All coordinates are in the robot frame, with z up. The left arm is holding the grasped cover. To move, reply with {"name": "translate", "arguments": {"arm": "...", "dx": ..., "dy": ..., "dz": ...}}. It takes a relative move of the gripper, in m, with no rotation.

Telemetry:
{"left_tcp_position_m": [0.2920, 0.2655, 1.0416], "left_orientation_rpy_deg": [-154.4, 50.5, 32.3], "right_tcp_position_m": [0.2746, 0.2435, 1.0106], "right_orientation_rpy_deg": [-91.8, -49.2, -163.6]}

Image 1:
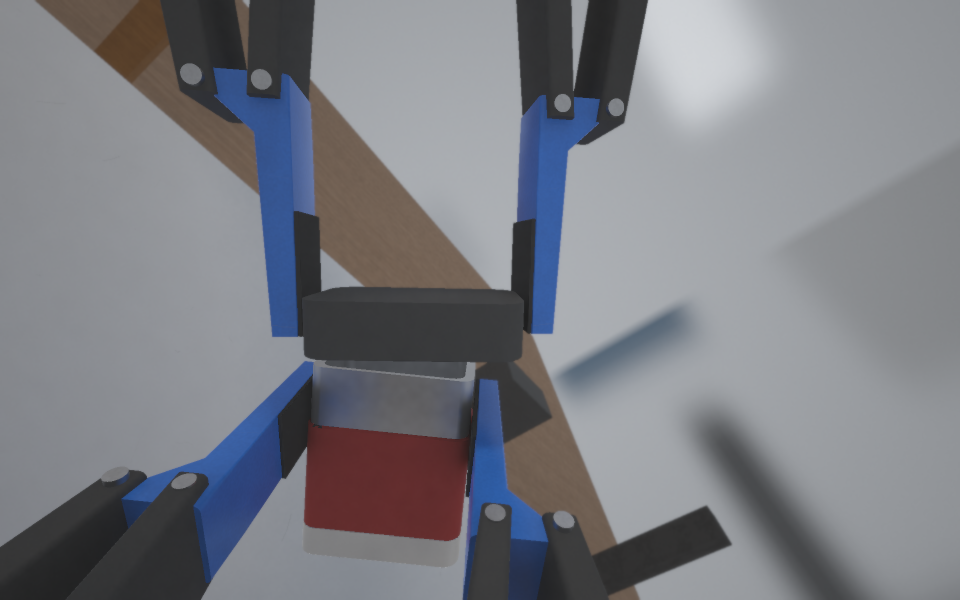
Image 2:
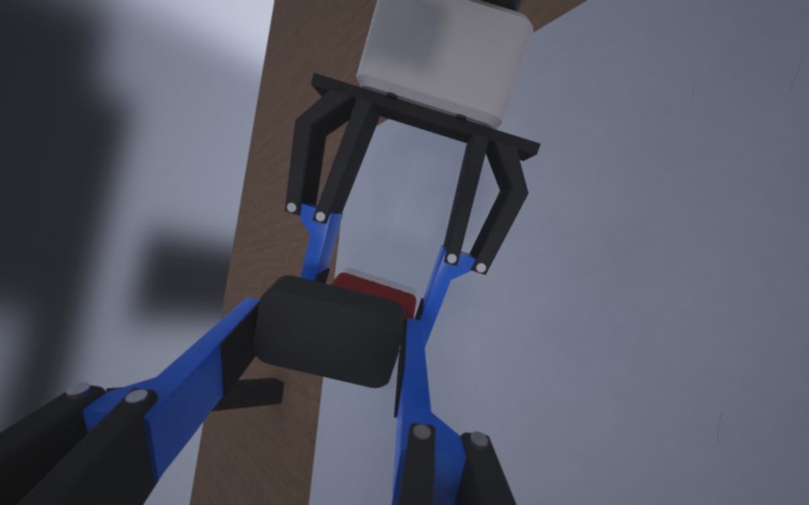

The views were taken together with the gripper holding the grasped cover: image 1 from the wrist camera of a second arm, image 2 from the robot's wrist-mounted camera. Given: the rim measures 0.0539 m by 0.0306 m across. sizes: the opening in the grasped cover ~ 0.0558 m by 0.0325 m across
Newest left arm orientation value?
[-154.4, 50.5, 32.3]
